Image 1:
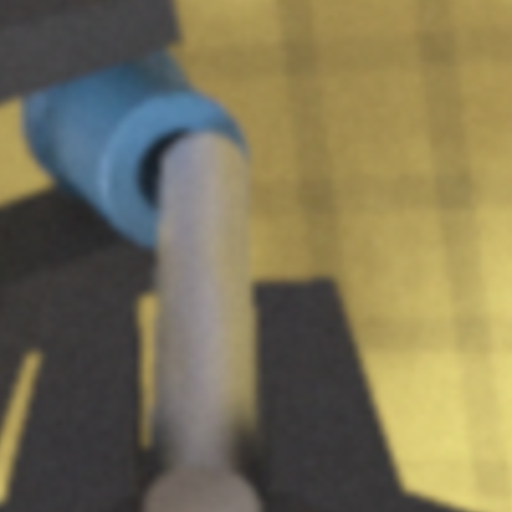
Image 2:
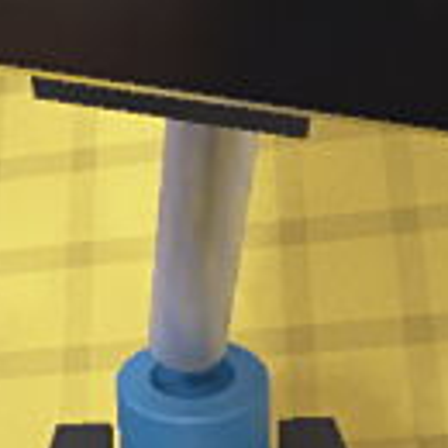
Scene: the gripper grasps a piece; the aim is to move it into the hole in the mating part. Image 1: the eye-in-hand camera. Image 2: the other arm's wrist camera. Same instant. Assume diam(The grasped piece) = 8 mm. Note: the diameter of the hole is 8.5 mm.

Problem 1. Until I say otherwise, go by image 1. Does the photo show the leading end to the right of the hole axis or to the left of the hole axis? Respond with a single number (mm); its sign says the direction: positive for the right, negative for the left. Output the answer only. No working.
1.6
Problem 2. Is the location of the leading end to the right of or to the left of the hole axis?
right
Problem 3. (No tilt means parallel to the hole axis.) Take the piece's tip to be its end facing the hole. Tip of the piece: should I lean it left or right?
Left.
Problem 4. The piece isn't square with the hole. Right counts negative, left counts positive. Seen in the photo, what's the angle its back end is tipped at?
22°
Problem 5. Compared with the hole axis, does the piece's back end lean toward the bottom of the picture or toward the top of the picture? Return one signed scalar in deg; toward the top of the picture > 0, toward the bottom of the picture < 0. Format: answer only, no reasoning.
-11
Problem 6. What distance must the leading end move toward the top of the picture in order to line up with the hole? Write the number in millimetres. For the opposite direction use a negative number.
-0.8
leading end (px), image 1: [205, 171]
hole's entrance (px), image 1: [177, 172]
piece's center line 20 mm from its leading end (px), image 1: [204, 290]
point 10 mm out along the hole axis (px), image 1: [217, 205]
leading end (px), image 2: [187, 338]
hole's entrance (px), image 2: [192, 374]
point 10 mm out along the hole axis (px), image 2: [189, 283]
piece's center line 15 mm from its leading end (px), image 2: [199, 239]
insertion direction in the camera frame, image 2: [0.04, 0.96, 0.29]
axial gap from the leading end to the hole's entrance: 3.1 mm
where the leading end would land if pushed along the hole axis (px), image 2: [188, 365]
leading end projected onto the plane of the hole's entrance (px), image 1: [193, 162]
